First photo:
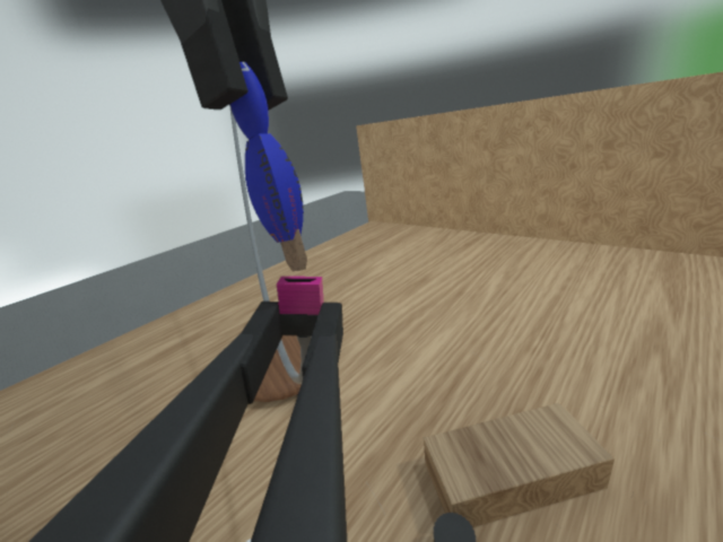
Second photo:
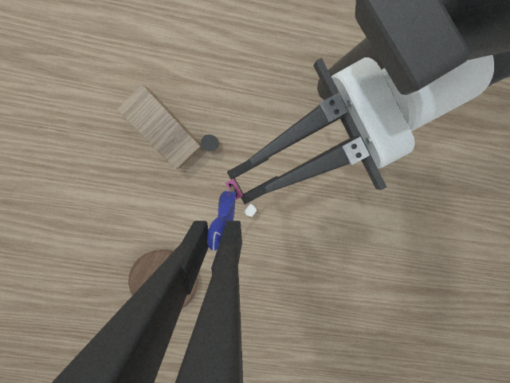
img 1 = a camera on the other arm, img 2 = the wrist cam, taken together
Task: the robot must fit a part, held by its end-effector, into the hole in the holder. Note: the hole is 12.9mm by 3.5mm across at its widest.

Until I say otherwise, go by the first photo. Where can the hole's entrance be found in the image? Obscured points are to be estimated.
(299, 280)
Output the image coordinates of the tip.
(297, 270)
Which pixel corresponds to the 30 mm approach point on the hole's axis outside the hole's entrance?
(291, 202)
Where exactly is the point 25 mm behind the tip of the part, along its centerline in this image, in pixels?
(278, 205)
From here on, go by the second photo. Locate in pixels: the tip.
(233, 190)
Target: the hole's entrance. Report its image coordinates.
(233, 189)
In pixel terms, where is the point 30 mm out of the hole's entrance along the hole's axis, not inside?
(230, 193)
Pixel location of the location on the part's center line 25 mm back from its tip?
(228, 204)
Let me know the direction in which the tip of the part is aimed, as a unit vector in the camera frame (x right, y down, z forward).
[0.07, -0.38, 0.92]
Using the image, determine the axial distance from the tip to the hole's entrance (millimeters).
4.1
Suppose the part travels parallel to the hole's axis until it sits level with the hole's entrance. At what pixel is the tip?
(233, 189)
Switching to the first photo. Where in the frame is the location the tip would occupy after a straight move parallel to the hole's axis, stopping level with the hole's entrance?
(298, 280)
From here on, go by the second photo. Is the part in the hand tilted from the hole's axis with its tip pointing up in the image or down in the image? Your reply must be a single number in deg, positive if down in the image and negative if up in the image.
-18
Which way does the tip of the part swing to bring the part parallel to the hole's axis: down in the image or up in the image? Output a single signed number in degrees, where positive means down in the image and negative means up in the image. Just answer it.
18
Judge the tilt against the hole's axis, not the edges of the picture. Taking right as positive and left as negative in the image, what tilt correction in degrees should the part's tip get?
-4°
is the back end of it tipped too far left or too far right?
left
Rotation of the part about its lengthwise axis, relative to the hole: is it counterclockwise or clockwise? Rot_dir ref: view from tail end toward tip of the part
Clockwise
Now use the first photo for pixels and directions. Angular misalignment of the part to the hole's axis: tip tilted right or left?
Right
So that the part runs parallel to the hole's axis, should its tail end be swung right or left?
Right
